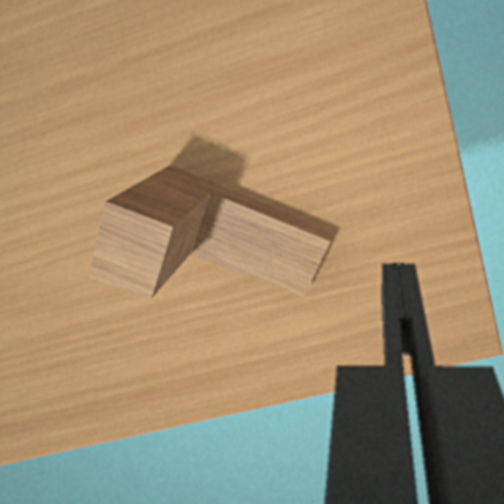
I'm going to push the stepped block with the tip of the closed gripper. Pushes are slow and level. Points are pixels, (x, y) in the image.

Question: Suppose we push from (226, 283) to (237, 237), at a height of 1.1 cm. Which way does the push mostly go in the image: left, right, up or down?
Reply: up

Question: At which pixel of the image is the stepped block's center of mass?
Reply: (200, 232)

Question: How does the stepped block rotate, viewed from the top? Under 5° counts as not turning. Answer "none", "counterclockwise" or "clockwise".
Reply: counterclockwise
